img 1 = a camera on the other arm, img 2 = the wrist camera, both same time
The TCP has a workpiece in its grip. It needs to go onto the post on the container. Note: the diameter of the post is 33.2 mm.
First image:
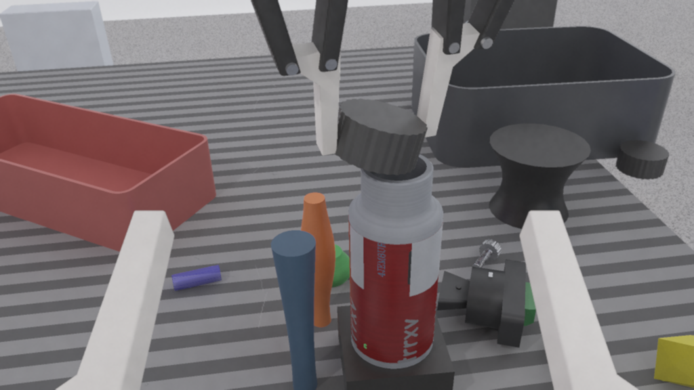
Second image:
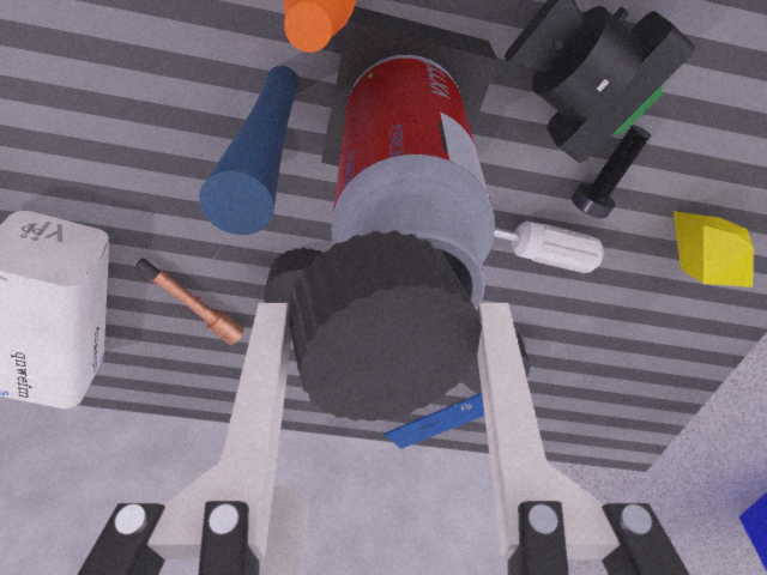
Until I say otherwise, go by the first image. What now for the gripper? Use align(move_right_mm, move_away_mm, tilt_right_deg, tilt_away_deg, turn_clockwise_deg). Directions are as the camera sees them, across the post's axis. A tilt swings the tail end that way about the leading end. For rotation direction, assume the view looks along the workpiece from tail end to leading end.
align(10.9, 1.9, -14, -5, 0)
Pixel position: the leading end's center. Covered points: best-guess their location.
(373, 154)
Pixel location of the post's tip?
(396, 165)
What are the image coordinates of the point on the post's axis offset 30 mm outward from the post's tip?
(398, 104)
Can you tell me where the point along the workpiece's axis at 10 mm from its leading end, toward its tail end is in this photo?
(378, 133)
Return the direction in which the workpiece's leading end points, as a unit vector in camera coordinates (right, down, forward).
[-0.23, 0.87, 0.44]
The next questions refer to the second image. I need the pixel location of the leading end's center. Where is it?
(372, 302)
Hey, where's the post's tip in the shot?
(417, 291)
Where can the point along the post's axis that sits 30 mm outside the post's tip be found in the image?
(423, 385)
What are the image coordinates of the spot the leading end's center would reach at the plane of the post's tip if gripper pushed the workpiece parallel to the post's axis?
(372, 283)
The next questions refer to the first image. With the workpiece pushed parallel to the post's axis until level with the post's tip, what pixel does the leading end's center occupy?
(373, 167)
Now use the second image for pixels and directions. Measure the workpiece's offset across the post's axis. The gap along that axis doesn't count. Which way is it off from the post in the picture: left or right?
Left
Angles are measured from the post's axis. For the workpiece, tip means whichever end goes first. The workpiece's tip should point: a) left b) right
b
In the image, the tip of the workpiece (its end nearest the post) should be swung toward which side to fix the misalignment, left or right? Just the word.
right
